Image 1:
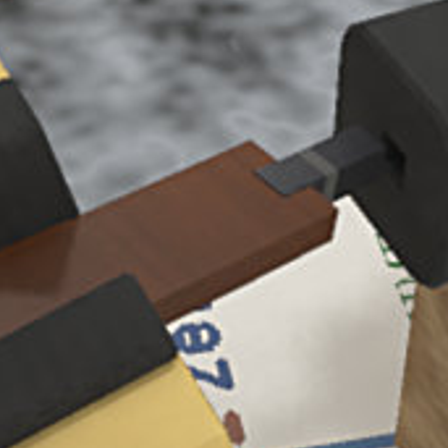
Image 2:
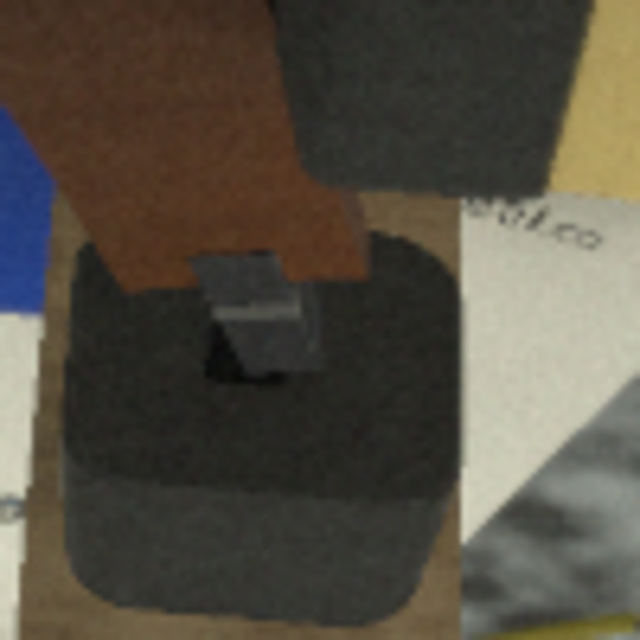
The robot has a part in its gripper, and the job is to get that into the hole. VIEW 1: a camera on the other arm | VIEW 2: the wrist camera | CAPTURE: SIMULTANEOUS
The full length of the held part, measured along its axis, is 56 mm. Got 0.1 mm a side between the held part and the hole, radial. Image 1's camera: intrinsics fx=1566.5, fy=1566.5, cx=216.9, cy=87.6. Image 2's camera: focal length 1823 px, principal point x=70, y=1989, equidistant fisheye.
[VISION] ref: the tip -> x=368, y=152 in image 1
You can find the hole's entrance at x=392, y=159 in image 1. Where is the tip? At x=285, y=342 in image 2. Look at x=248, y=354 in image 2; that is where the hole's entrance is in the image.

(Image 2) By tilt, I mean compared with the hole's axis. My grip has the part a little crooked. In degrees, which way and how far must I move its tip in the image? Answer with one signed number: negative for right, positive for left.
15°
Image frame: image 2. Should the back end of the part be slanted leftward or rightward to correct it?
It should be slanted rightward.
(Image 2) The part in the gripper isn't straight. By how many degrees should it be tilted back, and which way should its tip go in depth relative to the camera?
9°, tip toward the camera
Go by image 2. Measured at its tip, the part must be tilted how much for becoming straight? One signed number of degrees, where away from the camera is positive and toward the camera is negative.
-9°
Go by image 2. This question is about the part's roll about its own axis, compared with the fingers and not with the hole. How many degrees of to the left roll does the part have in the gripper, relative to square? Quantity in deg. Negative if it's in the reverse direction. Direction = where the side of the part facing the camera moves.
+4
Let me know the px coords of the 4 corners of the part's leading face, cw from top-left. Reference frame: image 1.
x=356, y=123, x=388, y=146, x=379, y=181, x=348, y=158
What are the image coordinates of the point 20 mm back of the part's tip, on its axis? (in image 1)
x=199, y=233
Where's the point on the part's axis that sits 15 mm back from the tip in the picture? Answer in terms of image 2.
x=217, y=197
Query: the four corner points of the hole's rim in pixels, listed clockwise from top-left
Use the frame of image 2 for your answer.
x=208, y=322, x=291, y=329, x=289, y=388, x=205, y=381
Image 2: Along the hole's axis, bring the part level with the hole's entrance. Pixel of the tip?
x=282, y=358
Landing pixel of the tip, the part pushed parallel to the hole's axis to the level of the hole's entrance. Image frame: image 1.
x=383, y=147
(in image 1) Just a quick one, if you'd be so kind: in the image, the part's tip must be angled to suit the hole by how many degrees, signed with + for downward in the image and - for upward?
+6°
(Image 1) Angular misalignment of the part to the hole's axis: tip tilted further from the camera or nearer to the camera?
Further
